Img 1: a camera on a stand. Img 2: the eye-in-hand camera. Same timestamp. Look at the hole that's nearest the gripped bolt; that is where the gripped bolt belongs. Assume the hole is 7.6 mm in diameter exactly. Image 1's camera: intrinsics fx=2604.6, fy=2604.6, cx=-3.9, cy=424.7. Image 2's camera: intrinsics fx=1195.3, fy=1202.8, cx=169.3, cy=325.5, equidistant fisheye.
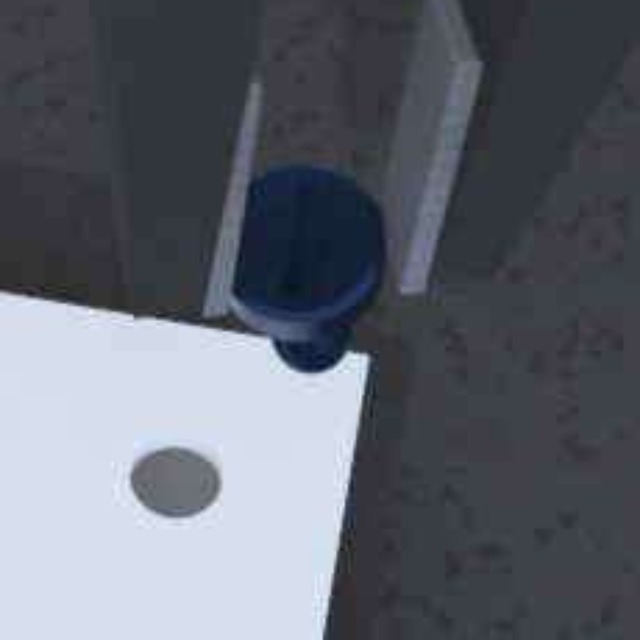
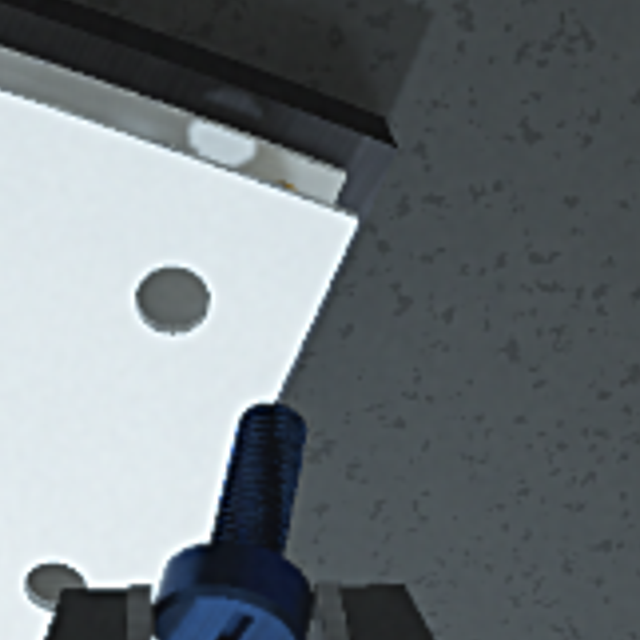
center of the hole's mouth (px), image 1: (176, 477)
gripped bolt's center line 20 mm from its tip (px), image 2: (231, 616)
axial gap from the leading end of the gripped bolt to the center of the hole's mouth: 21.4 mm
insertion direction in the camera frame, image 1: [0.02, 0.49, 0.87]
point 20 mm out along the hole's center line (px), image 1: (187, 351)
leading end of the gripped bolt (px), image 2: (272, 426)
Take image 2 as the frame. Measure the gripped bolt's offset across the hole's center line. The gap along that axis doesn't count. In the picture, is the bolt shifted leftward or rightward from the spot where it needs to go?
It's shifted rightward.
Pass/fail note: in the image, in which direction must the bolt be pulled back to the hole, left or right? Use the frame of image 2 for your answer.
Left
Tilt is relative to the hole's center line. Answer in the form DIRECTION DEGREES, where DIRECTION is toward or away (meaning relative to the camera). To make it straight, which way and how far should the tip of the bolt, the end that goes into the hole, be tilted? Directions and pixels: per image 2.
away 13
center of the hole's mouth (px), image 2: (172, 300)
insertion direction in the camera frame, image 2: [0.04, -0.45, 0.89]
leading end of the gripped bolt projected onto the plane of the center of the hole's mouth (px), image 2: (264, 312)
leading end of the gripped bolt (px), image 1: (312, 337)
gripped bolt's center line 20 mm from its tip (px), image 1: (300, 250)
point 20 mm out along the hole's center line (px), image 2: (164, 404)
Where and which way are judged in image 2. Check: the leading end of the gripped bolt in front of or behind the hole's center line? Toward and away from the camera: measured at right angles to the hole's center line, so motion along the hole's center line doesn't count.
behind
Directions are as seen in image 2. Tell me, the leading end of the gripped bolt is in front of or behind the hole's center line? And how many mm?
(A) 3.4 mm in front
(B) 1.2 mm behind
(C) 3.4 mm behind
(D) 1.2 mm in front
B
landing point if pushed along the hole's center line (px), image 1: (288, 473)
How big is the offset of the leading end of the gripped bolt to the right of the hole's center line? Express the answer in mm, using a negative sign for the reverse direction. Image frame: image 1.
9.0
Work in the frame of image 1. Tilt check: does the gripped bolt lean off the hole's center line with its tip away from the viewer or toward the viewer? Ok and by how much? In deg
away, 15 degrees
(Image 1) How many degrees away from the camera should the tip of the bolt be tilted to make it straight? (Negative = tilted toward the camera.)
-15°
